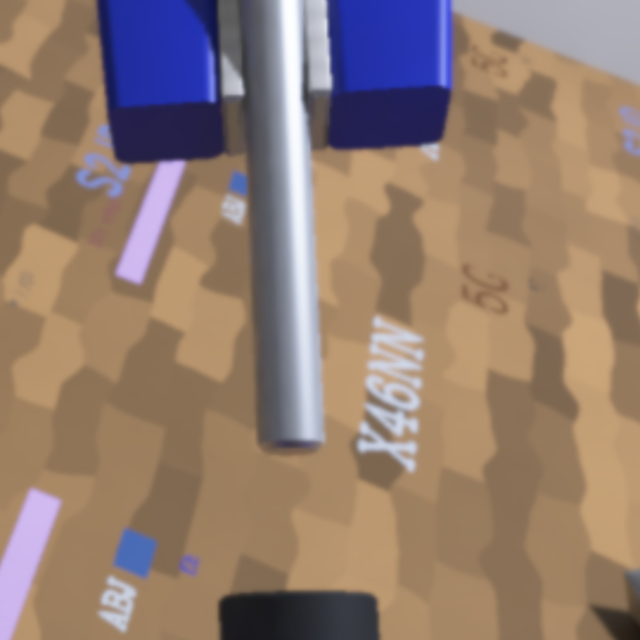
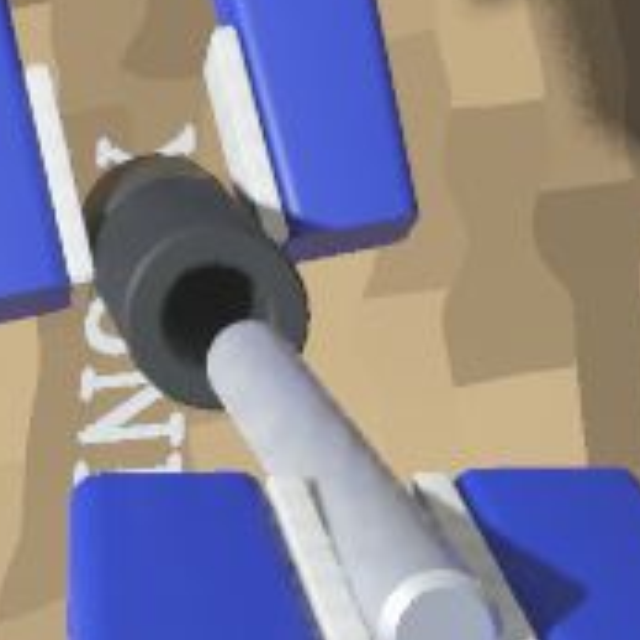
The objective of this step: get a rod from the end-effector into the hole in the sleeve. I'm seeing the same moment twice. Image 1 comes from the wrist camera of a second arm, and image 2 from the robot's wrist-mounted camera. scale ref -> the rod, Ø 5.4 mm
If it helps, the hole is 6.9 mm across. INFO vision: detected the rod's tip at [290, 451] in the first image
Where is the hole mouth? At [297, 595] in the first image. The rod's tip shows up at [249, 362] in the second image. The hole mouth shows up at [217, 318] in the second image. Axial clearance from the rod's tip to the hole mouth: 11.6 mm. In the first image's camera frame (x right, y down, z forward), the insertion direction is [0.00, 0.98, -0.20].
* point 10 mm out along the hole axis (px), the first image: [291, 471]
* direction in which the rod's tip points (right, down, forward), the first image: [0.00, 0.98, -0.20]
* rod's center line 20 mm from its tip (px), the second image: [316, 456]
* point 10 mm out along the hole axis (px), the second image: [244, 355]
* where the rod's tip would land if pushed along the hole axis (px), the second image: [217, 318]
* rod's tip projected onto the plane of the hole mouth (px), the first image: [297, 595]
